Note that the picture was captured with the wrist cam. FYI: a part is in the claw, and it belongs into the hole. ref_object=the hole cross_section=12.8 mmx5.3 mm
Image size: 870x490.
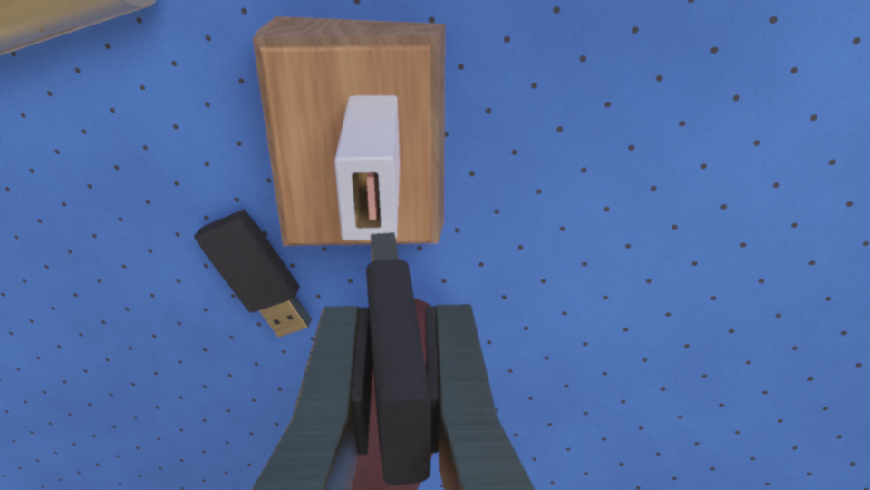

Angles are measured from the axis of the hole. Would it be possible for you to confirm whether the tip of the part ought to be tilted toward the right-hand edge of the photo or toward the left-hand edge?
It ought to be tilted toward the right-hand edge.
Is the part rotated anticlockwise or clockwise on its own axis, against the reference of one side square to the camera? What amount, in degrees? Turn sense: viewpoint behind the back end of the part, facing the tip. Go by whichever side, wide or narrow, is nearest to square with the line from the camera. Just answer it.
clockwise, 3°
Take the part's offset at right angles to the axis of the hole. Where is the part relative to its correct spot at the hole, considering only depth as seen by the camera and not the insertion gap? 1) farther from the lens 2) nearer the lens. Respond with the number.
1
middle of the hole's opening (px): [366, 201]
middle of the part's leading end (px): [383, 258]
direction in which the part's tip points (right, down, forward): [-0.13, -0.58, 0.80]
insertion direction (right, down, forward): [-0.03, -0.54, 0.84]
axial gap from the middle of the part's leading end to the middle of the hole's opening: 14.6 mm
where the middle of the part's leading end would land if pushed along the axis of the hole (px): [386, 218]
